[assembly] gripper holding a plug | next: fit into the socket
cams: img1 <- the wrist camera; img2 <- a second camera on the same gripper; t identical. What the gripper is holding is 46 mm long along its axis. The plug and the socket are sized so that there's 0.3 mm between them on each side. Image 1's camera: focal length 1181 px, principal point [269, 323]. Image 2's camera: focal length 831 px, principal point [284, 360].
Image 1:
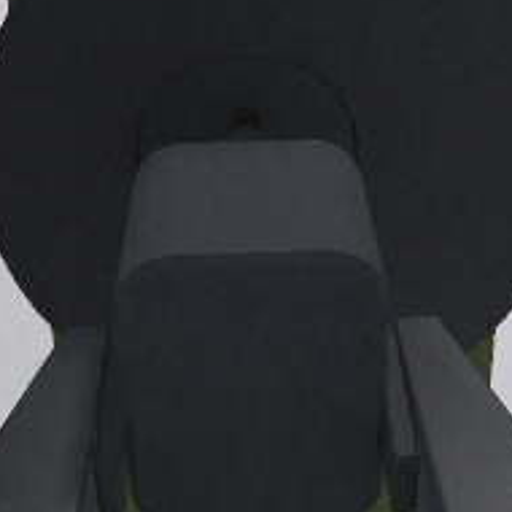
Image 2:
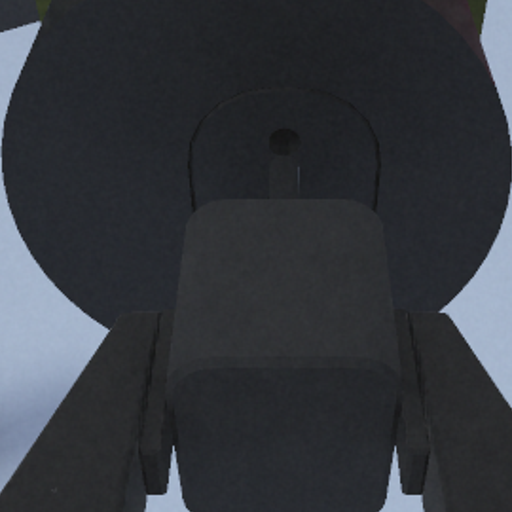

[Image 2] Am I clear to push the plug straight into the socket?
Yes. It's lined up and straight, so slide it straight in.
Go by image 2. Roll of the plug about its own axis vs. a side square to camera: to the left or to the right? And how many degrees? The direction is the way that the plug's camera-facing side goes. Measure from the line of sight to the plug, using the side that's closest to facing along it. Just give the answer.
0°
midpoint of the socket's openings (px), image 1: [247, 190]
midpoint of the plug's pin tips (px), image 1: [248, 209]
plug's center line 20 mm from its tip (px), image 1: [250, 281]
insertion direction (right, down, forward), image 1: [-0.03, -0.51, 0.86]
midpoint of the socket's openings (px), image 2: [284, 194]
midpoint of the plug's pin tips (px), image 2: [284, 217]
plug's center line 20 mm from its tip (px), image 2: [284, 306]
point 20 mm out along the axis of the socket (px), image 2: [284, 277]
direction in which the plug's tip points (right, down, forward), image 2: [0.00, -0.74, 0.68]
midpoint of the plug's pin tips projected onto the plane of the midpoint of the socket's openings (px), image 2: [284, 194]
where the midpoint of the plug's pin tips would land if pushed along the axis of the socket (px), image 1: [247, 190]
